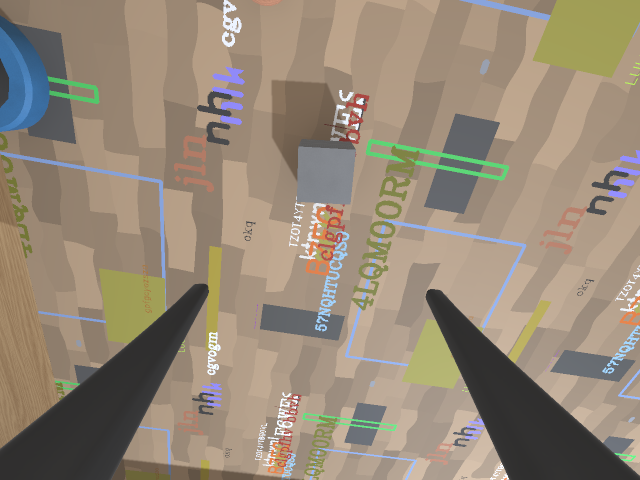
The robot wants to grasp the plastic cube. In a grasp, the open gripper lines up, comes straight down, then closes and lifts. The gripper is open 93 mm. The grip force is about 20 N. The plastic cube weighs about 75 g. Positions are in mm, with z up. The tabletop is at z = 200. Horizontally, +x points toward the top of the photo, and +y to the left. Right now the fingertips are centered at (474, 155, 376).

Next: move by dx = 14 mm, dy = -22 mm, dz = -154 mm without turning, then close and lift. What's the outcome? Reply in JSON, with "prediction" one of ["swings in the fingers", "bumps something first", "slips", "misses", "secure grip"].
{"prediction": "secure grip"}

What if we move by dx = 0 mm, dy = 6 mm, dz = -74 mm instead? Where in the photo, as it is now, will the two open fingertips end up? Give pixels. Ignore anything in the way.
(236, 224) and (382, 227)
